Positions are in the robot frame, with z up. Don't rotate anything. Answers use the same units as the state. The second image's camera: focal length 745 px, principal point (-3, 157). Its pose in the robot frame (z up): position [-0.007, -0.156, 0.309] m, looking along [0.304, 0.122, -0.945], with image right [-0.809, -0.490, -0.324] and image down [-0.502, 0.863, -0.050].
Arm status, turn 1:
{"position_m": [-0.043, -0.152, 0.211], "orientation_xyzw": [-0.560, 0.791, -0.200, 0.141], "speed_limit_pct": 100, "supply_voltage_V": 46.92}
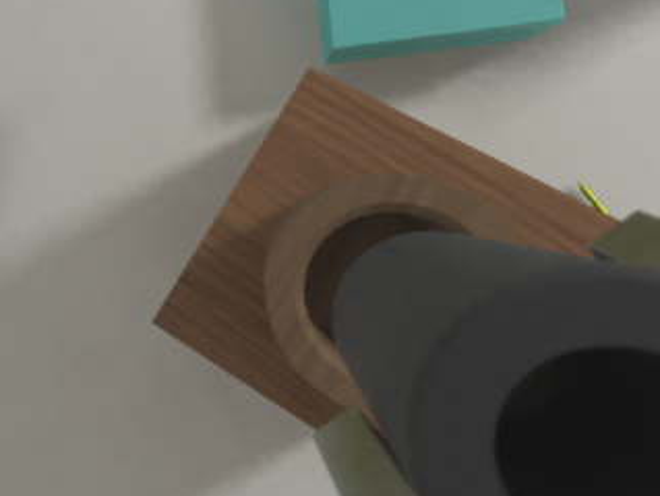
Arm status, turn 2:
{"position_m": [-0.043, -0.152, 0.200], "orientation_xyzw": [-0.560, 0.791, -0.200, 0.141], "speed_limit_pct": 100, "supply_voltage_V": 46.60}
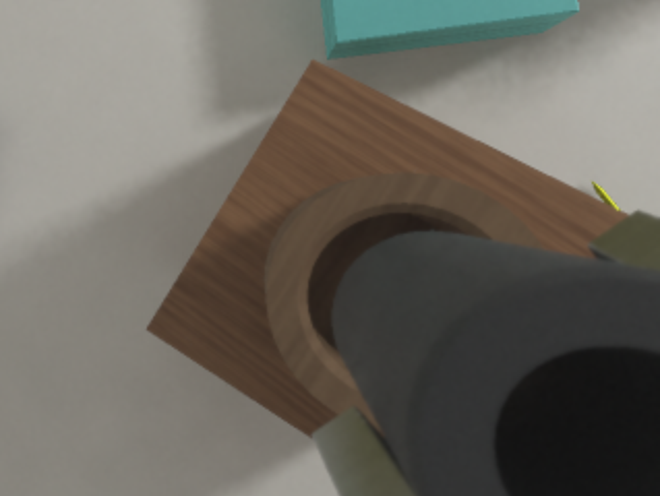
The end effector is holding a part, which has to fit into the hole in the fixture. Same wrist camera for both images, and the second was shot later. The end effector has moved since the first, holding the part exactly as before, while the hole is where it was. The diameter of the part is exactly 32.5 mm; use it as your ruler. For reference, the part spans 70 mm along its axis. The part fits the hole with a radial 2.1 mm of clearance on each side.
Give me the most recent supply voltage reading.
46.60 V
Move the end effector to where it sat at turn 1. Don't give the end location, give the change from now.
[0.000, 0.000, 0.011]
